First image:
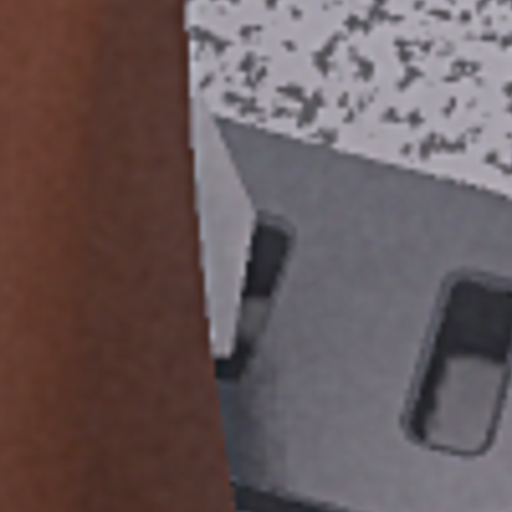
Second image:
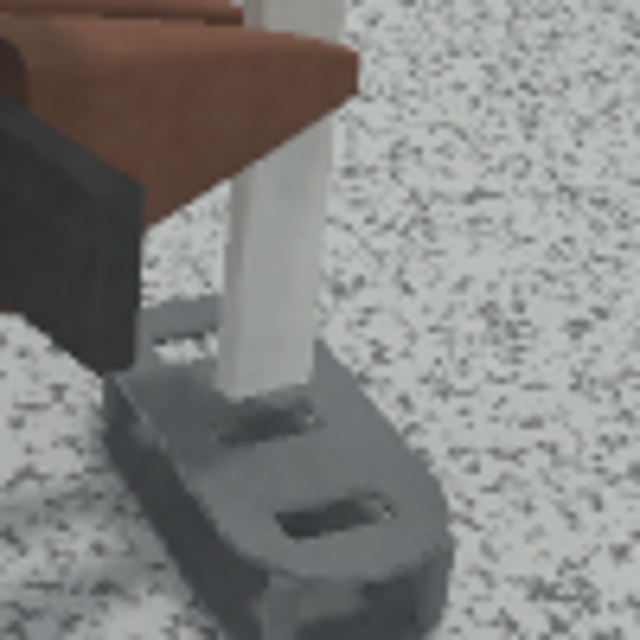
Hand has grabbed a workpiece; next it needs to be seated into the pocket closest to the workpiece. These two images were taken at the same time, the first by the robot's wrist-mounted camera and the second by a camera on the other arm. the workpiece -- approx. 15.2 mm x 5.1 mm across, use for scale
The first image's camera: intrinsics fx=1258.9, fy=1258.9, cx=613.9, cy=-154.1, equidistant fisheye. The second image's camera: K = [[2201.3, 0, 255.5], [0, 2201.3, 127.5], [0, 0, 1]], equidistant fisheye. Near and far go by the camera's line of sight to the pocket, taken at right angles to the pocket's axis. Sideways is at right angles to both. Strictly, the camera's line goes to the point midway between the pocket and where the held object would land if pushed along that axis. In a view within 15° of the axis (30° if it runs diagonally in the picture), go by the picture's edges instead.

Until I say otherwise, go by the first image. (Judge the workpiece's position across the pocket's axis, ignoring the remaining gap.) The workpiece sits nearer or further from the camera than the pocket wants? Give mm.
Nearer, 2 mm.
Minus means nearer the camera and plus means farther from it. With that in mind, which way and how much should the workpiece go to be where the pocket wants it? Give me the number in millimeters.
+2 mm
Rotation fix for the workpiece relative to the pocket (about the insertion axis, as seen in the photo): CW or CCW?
CW
